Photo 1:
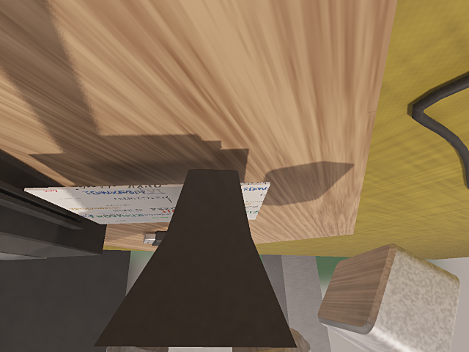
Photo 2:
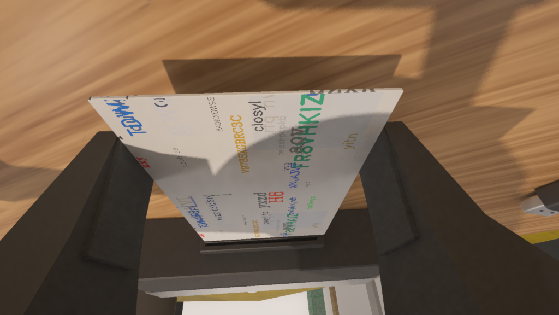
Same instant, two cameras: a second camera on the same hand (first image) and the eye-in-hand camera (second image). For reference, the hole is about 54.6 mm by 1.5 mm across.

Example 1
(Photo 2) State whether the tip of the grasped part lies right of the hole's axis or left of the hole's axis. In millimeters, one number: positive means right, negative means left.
+1.3
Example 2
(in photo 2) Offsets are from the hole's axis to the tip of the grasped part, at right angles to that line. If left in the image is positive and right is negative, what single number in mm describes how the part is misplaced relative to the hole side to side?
-1.3 mm
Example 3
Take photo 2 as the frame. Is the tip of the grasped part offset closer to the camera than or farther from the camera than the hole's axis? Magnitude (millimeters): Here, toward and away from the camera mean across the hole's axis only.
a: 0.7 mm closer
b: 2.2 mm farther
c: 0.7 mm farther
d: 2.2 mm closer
a
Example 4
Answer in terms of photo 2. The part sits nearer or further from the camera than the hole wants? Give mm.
Nearer, 0.7 mm.
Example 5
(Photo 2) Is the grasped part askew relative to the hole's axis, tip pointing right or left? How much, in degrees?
right, 0.2°
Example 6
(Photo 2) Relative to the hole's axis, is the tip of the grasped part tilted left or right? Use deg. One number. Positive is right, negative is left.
+0.2
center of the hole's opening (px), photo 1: [47, 208]
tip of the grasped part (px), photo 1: [70, 210]
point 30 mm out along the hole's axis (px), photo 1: [116, 206]
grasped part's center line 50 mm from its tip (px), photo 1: [182, 207]
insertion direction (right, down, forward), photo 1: [-1.00, 0.03, -0.04]
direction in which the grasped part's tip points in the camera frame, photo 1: [-1.00, 0.02, -0.03]
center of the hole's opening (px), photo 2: [262, 241]
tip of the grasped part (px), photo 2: [264, 236]
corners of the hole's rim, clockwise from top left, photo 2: [207, 242], [316, 236], [317, 239], [207, 246]
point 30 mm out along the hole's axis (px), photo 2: [259, 219]
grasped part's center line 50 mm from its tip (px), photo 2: [259, 187]
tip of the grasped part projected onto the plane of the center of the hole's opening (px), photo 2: [265, 242]
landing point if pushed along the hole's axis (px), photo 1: [49, 210]
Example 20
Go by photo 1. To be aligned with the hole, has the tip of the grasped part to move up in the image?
yes
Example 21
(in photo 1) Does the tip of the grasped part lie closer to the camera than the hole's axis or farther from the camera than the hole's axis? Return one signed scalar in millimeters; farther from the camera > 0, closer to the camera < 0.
+1.1
